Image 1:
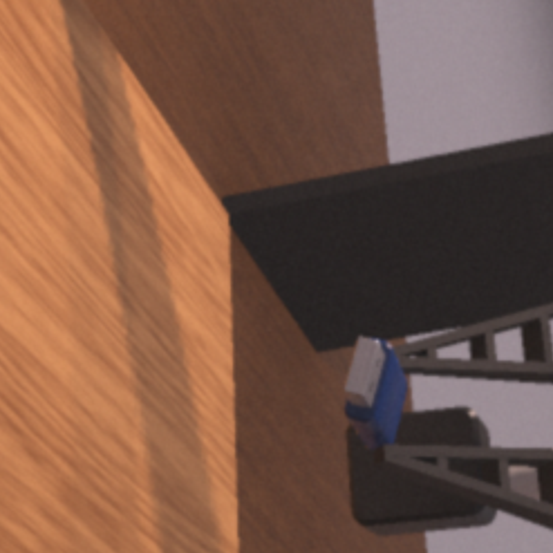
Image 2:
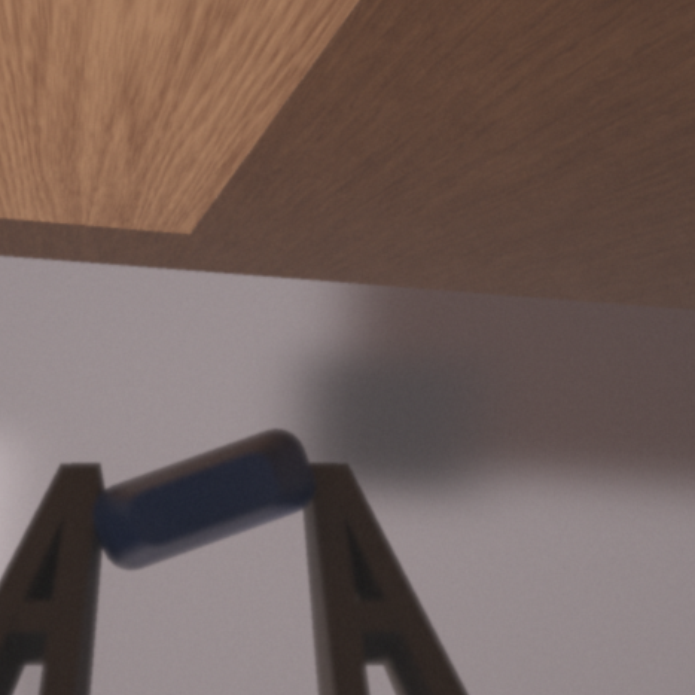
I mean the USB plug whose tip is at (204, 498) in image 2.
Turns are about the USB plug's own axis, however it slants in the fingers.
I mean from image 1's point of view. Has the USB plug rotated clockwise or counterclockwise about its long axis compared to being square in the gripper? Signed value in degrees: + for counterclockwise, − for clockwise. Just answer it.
-20
